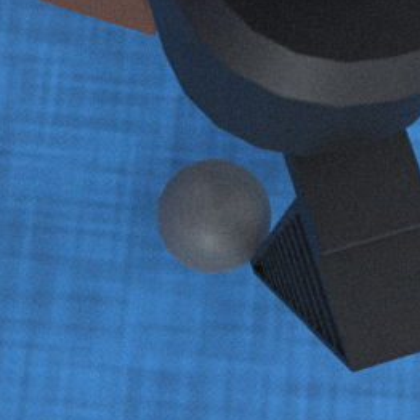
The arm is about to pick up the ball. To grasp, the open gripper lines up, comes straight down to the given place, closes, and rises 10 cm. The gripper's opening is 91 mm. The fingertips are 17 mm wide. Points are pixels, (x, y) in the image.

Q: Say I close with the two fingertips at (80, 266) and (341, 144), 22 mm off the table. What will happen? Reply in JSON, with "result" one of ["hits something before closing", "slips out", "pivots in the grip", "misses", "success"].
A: {"result": "success"}
